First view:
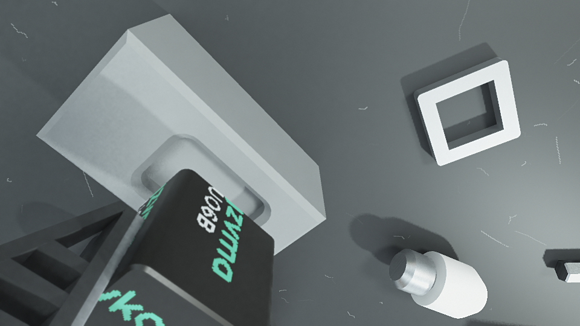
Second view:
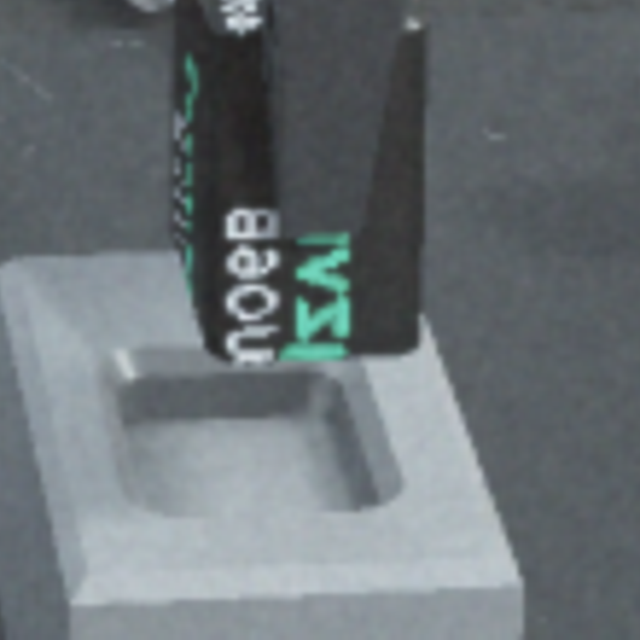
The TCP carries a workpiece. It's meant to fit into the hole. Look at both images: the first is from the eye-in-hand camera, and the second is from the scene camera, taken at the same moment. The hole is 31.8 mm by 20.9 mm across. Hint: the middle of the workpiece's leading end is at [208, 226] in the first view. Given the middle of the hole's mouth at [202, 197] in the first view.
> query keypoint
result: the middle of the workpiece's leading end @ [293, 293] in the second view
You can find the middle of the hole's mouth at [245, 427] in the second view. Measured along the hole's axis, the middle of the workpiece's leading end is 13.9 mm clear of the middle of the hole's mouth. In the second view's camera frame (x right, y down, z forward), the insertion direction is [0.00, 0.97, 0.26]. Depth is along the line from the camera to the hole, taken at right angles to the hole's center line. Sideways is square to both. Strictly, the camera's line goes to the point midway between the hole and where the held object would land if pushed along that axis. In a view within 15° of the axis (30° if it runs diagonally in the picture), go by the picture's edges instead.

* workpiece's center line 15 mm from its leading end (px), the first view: [194, 271]
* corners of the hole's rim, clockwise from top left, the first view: [132, 182], [183, 135], [269, 212], [218, 250]
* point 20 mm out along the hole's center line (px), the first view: [184, 245]
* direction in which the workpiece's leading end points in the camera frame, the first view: [0.00, -0.46, 0.89]
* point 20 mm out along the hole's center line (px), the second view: [247, 220]
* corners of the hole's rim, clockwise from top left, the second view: [110, 357], [336, 348], [387, 499], [149, 510]
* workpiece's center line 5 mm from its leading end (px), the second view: [294, 240]
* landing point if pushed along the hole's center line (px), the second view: [292, 437]
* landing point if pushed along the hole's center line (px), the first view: [218, 195]
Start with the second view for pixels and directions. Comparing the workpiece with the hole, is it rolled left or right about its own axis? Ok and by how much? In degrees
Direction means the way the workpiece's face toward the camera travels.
0.3 degrees right
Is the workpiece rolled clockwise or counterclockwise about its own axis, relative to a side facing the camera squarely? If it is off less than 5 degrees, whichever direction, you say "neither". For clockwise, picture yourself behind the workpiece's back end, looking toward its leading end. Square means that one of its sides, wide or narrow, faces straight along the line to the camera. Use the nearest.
counterclockwise
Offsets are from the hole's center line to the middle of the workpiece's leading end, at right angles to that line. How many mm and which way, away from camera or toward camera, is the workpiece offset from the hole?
1.9 mm toward the camera.
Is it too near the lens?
Yes
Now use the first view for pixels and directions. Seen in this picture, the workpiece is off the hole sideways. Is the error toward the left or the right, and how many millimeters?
Toward the right, 3.9 mm
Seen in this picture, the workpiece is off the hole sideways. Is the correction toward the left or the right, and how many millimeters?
Toward the left, 3.9 mm
